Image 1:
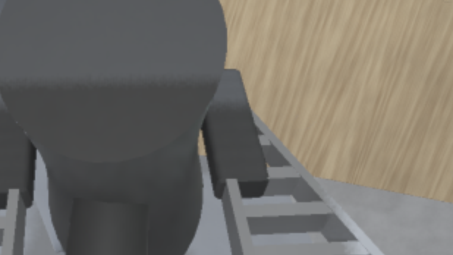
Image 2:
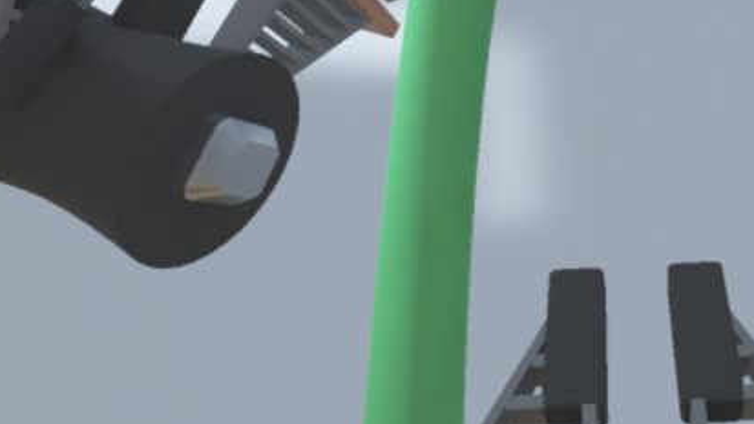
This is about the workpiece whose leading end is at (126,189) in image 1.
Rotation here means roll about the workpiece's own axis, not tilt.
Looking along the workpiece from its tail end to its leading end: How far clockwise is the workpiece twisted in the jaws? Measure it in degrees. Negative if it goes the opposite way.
8
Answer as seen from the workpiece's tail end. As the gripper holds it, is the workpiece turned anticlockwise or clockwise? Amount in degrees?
8 deg clockwise
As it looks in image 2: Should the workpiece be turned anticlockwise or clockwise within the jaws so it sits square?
Clockwise
